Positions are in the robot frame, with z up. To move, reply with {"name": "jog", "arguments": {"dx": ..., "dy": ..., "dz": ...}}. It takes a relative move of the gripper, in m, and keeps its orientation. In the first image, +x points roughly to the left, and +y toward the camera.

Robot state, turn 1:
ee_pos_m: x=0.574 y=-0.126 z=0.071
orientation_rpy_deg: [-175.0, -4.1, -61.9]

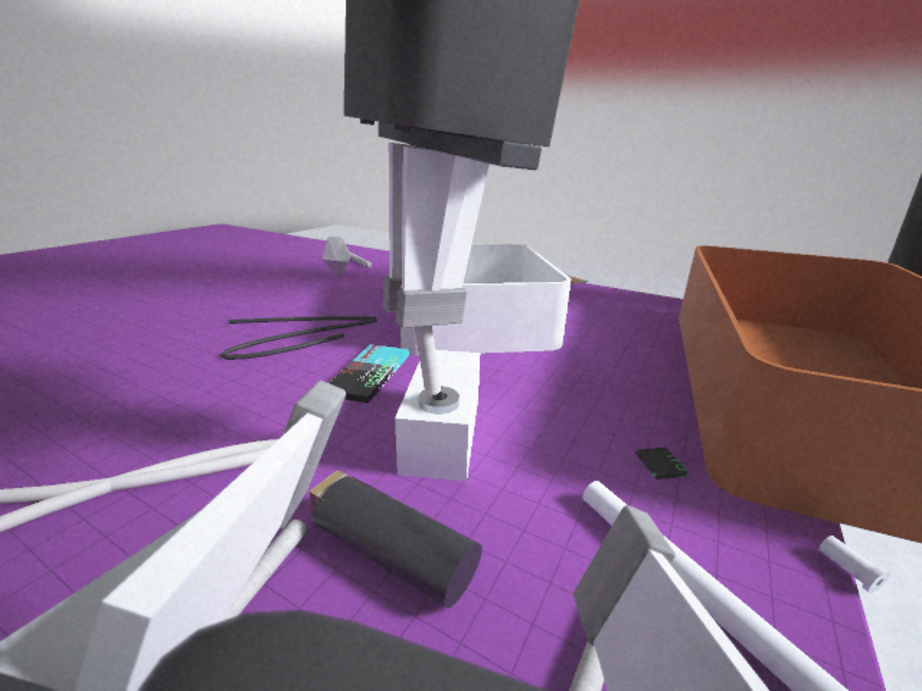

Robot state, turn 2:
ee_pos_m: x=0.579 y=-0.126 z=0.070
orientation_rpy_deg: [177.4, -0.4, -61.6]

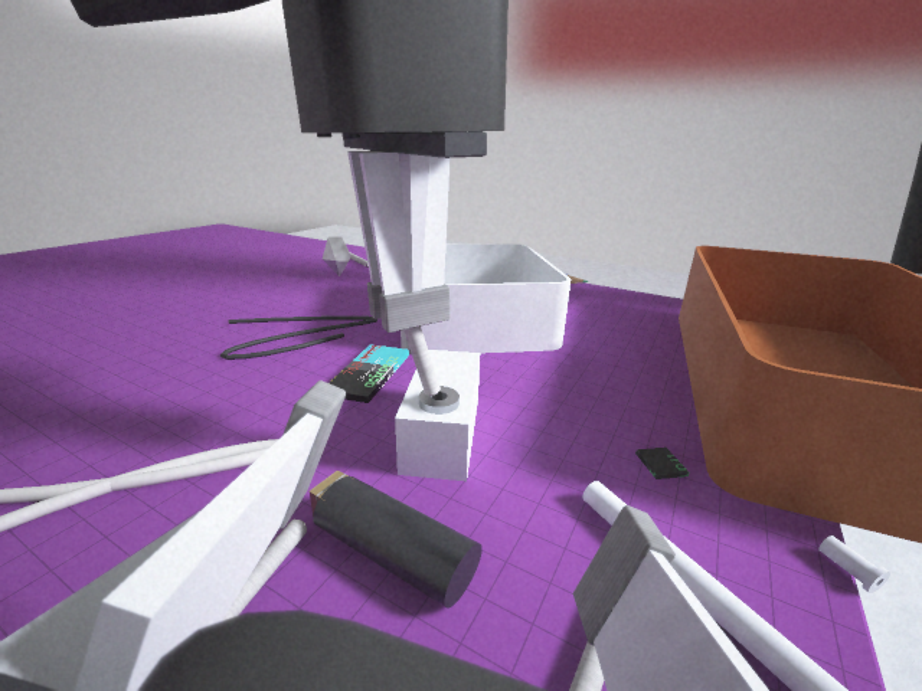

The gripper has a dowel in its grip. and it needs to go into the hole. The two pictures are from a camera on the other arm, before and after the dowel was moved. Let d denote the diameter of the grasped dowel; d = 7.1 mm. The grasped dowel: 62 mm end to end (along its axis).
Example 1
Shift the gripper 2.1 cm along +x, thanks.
{"name": "jog", "arguments": {"dx": 0.021, "dy": 0.000, "dz": 0.000}}
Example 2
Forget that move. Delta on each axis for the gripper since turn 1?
x=0.005 y=0.000 z=-0.001
